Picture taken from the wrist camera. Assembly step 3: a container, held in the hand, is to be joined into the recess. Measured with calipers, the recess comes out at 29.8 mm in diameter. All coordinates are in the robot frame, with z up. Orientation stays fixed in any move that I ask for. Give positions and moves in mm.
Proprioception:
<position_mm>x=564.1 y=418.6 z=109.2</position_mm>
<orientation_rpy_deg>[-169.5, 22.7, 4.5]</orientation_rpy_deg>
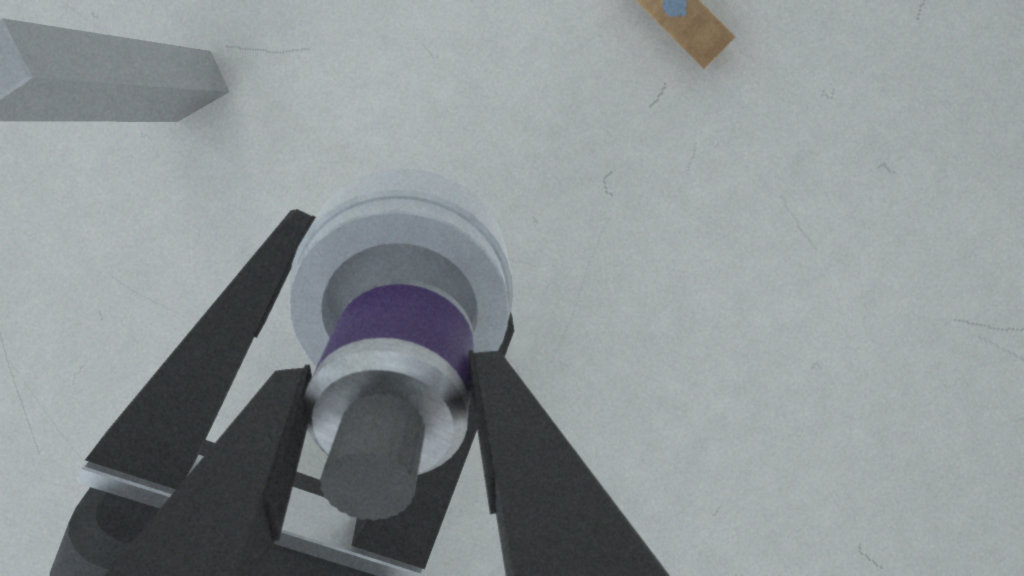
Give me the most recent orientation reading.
[-169.5, 22.7, 4.5]
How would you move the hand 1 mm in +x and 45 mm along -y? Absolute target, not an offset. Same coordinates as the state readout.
x=565.1 y=373.6 z=109.2
